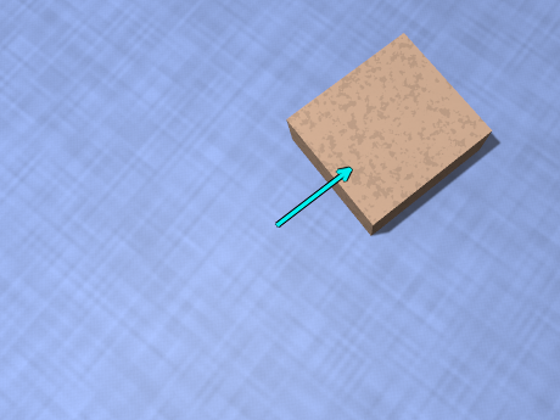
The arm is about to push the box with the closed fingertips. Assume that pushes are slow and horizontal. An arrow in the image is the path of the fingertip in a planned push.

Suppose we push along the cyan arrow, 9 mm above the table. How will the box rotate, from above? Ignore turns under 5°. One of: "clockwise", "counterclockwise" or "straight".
straight

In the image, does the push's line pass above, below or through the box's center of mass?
Through it

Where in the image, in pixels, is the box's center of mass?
(387, 135)

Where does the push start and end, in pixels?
From (278, 224) to (349, 169)
